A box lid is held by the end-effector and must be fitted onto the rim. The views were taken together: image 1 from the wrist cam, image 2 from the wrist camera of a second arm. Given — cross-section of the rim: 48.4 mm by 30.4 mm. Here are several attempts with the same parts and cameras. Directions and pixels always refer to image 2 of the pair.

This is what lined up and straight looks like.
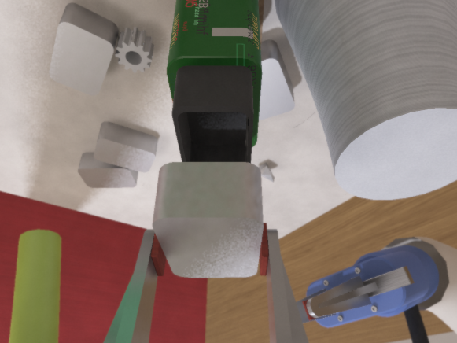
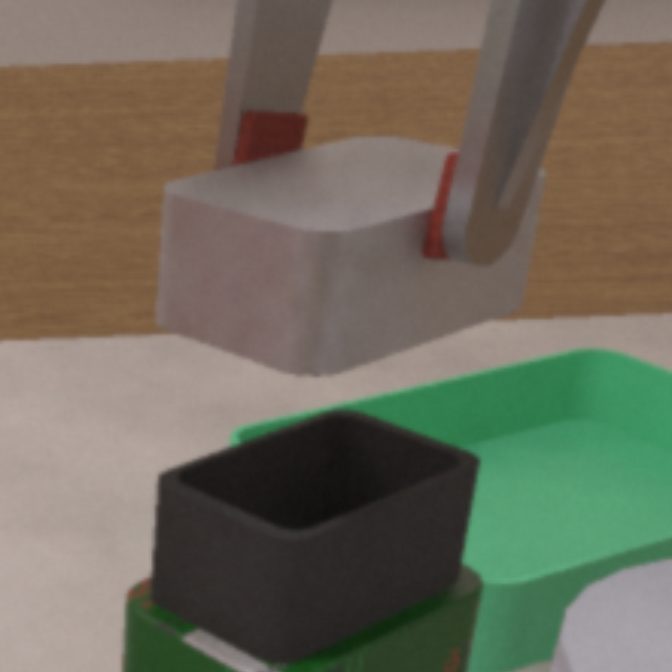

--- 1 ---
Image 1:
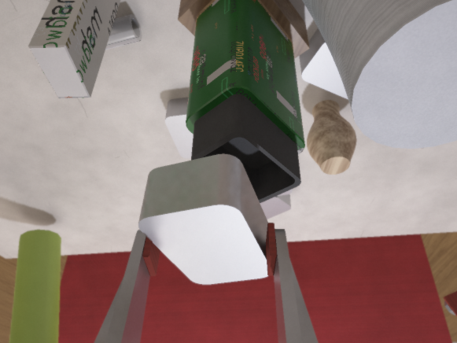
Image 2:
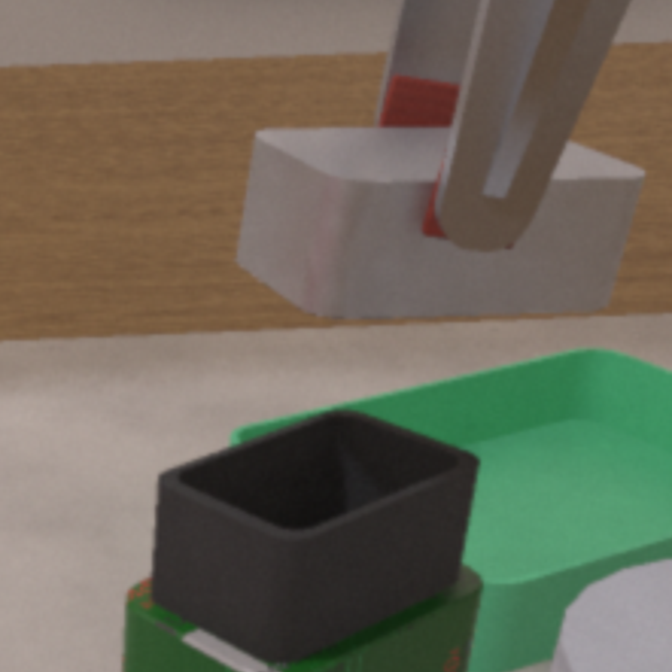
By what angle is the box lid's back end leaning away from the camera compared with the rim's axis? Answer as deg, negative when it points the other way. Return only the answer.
1
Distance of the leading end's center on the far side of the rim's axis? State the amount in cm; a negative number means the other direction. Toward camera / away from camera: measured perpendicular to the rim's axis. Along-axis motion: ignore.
1.6
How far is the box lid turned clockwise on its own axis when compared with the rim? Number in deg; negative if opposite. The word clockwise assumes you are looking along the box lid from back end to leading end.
24
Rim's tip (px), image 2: [319, 468]
